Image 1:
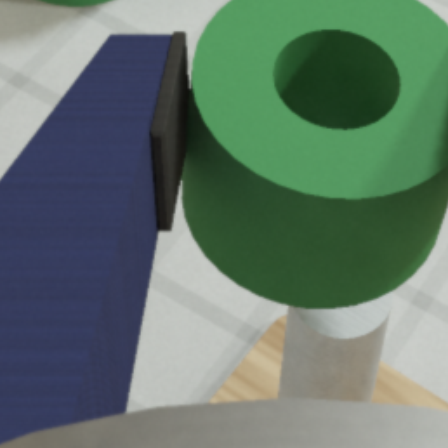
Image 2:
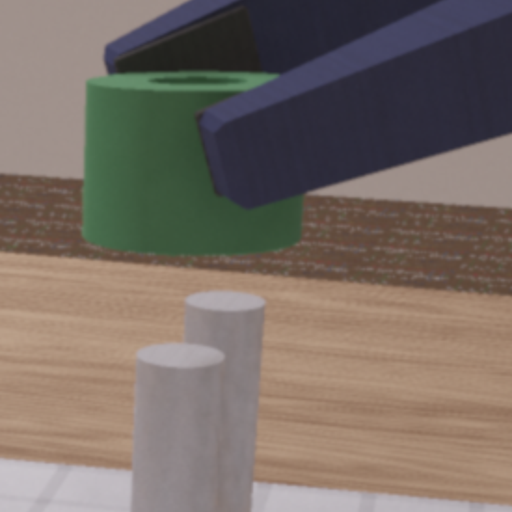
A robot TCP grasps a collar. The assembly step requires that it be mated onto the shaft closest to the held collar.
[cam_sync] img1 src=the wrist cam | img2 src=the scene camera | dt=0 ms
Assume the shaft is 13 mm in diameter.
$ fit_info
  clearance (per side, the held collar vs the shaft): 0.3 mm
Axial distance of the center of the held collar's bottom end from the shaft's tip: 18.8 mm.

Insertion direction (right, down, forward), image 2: [0.01, 0.93, 0.36]
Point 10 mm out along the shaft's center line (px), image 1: [348, 248]
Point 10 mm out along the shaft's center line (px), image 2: [183, 289]
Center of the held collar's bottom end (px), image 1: [313, 194]
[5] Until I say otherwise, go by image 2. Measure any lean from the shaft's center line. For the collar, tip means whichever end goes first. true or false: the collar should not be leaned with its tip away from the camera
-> false
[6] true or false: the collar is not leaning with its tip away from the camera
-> true
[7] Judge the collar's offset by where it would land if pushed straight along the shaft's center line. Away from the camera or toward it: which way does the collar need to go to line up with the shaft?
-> away
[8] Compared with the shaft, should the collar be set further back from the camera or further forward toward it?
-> Further back
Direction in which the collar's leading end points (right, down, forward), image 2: [0.01, 0.95, 0.32]
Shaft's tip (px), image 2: [180, 355]
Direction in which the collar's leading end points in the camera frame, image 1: [-0.14, 0.66, 0.74]
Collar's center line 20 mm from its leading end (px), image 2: [196, 93]
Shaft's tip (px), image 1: [341, 292]
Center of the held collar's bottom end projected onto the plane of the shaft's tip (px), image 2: [184, 364]
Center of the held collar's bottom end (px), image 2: [190, 237]
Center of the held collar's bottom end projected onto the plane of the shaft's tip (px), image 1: [302, 281]
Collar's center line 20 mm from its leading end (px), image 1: [335, 88]
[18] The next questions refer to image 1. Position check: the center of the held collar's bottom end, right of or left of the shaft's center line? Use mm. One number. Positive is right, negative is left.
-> -5
